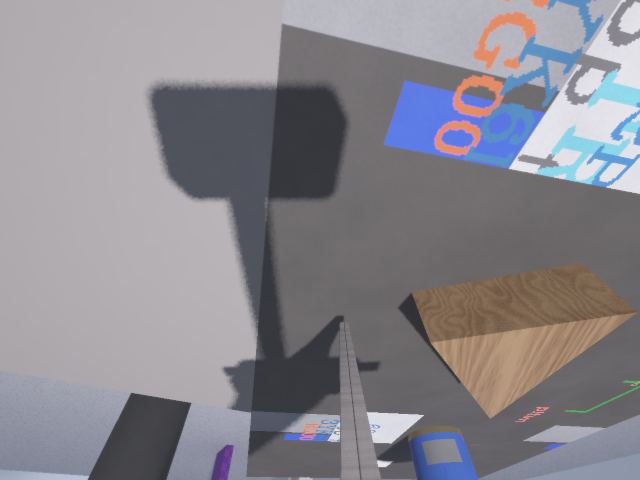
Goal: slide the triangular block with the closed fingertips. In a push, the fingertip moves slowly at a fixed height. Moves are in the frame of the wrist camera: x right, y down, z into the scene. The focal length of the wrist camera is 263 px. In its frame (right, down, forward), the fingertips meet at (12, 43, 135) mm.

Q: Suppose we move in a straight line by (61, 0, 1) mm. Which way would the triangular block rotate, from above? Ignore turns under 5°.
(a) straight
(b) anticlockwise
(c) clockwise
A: c
